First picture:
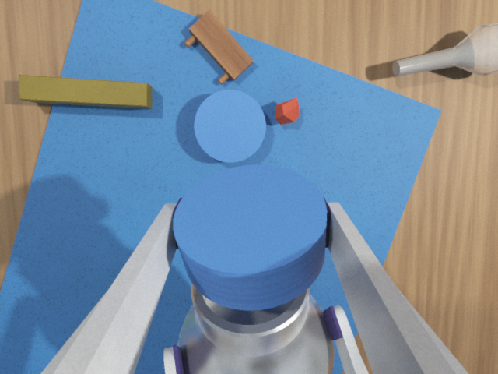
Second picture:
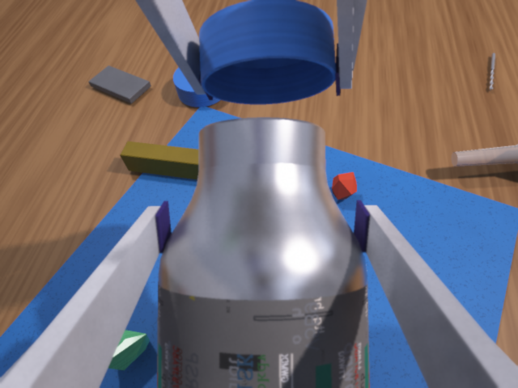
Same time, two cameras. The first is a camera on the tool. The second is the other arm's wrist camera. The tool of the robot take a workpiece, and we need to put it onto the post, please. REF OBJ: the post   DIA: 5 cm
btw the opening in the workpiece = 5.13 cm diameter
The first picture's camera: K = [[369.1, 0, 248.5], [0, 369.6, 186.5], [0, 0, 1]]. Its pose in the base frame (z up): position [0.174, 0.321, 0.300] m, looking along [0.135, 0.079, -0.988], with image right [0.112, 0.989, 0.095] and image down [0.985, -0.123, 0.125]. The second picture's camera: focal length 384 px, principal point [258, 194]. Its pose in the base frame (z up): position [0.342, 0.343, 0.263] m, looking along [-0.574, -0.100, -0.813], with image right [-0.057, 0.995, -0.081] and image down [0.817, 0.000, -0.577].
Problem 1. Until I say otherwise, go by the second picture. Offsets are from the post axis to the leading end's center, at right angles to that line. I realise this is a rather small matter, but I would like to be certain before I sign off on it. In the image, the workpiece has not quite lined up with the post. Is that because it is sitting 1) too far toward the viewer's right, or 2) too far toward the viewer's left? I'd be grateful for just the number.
1
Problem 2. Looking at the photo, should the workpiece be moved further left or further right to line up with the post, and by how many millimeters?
Further left, 2.8 mm
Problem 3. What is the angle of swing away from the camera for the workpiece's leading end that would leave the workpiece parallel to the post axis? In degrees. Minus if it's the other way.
1
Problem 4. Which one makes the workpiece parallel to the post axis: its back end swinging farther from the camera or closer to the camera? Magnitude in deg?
1° closer
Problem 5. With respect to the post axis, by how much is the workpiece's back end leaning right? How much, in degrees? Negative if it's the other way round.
-3
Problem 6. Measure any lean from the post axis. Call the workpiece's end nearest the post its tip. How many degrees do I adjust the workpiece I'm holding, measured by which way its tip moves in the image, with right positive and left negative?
-3°
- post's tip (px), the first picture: [249, 279]
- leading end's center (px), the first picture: [254, 248]
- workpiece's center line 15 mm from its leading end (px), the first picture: [250, 220]
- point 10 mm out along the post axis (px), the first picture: [248, 264]
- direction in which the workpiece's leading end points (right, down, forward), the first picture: [0.10, 0.76, 0.64]
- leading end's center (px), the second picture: [268, 84]
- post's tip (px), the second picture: [261, 132]
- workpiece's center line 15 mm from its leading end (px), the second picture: [266, 48]
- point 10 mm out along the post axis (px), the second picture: [261, 107]
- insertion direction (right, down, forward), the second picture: [0.00, 1.00, -0.05]
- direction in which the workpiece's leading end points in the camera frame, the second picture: [0.05, 1.00, -0.07]
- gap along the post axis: 19.4 mm
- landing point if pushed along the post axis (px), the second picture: [268, 132]
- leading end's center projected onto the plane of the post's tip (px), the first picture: [256, 278]
